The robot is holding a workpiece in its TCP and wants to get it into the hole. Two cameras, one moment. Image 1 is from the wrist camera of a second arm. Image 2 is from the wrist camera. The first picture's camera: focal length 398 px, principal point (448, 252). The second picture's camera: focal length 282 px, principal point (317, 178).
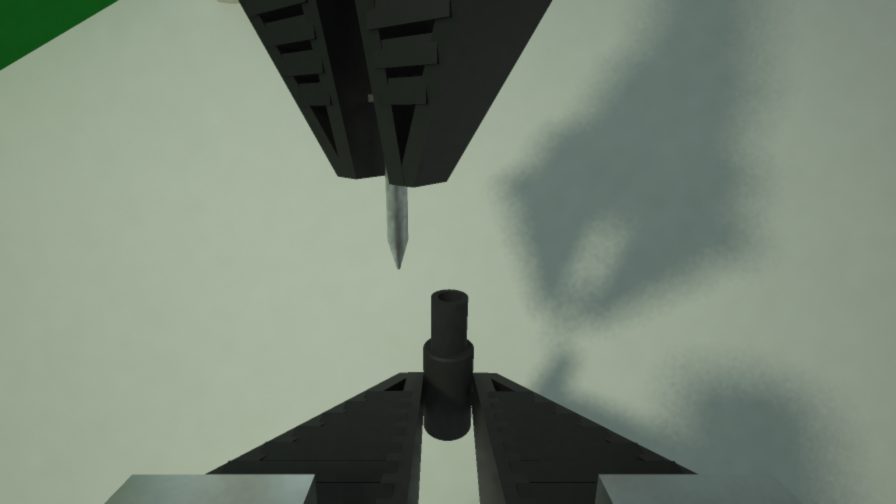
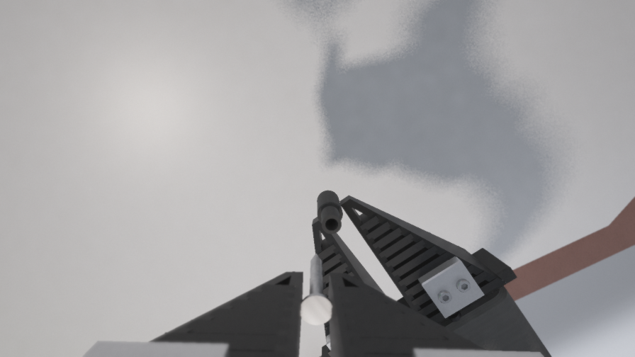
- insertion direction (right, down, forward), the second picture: [-0.01, -0.21, 0.98]
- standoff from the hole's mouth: 6.8 mm
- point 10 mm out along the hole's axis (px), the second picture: (333, 236)
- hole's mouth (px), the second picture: (331, 224)
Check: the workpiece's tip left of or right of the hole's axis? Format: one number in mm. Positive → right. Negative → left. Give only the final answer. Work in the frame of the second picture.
-6.2
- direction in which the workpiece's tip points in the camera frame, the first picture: [-0.02, 0.95, 0.32]
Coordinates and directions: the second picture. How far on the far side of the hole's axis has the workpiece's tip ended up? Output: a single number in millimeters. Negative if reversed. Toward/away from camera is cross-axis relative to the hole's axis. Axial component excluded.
7.6
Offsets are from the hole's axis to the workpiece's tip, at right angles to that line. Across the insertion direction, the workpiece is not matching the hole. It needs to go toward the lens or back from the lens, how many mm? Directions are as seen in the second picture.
Toward the lens, 7.6 mm.
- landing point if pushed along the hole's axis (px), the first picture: (399, 303)
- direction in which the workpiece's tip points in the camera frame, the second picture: [-0.01, -0.21, 0.98]
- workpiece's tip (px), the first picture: (398, 269)
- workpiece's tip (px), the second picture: (316, 254)
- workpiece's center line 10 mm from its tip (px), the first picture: (397, 213)
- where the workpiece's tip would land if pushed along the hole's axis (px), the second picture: (315, 245)
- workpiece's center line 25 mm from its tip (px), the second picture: (316, 301)
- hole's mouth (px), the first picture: (449, 296)
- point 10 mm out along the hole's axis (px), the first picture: (450, 246)
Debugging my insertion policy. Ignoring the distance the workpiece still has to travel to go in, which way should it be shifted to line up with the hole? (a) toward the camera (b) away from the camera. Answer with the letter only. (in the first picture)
b
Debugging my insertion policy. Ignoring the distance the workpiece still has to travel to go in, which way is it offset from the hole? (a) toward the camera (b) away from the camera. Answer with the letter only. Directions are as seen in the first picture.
a
